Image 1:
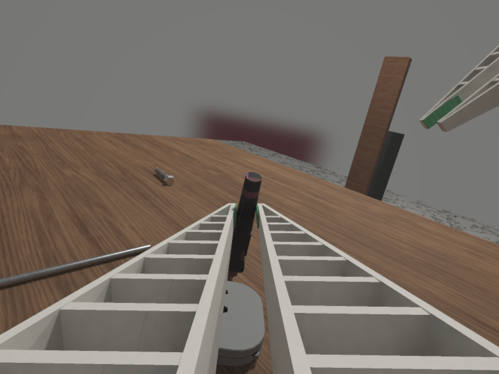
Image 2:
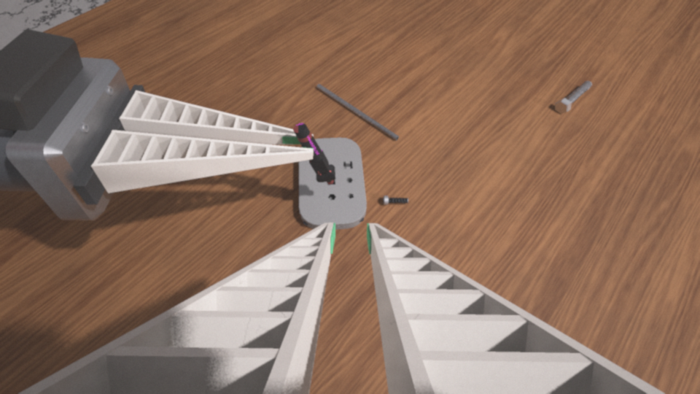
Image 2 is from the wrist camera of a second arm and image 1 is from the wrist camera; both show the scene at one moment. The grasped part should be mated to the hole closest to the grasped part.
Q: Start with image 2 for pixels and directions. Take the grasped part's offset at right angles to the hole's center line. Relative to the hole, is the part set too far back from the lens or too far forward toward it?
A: Too far forward toward the lens, 1.3 mm.
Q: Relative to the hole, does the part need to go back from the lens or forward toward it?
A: Back from the lens, 1.3 mm.
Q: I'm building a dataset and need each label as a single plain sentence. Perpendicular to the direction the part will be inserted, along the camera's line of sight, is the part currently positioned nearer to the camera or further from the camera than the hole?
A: It is positioned nearer to the camera.
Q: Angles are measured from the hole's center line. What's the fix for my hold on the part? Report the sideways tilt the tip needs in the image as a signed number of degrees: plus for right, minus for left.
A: -15°
